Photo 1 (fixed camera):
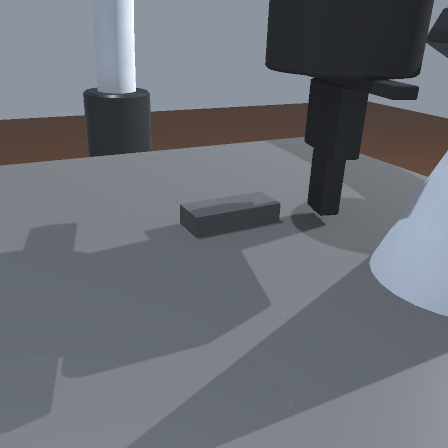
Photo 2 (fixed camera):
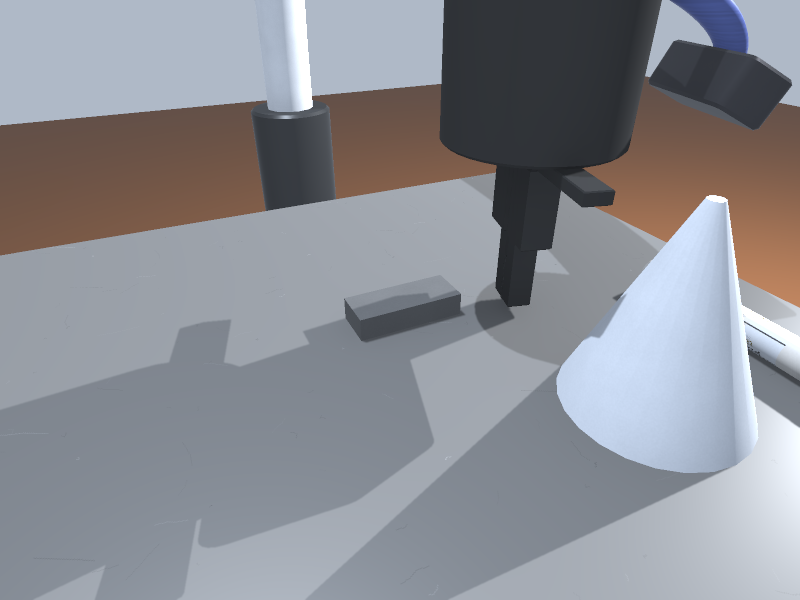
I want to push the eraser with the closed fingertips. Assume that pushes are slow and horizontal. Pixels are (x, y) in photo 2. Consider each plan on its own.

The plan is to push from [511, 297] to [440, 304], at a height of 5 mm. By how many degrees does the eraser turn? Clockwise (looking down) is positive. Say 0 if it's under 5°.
0

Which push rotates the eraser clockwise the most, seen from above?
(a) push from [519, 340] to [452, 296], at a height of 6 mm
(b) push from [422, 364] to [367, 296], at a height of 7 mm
(b)
